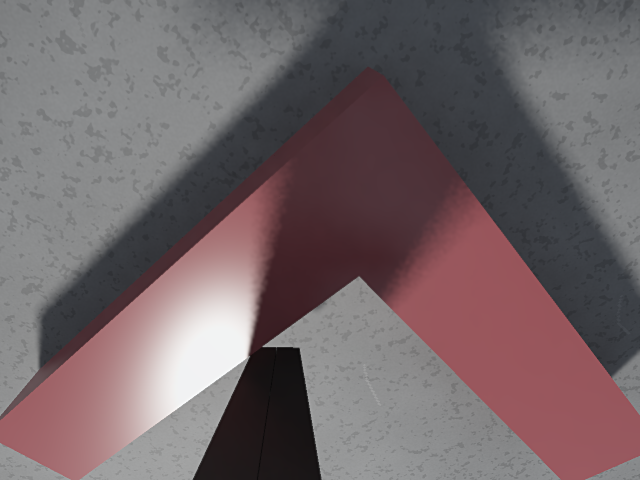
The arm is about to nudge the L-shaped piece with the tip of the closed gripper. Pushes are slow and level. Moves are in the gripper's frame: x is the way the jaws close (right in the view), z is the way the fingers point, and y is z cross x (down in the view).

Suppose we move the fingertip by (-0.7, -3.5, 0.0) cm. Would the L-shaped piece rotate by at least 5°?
Yes.

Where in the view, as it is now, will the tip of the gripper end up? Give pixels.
(246, 255)
